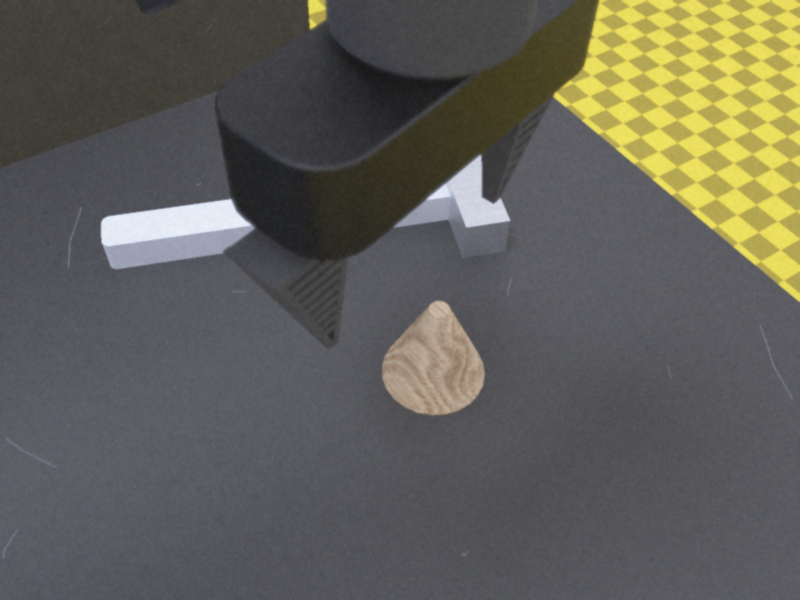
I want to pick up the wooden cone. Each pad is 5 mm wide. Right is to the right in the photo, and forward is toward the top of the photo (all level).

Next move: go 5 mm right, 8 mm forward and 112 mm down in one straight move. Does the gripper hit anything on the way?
No
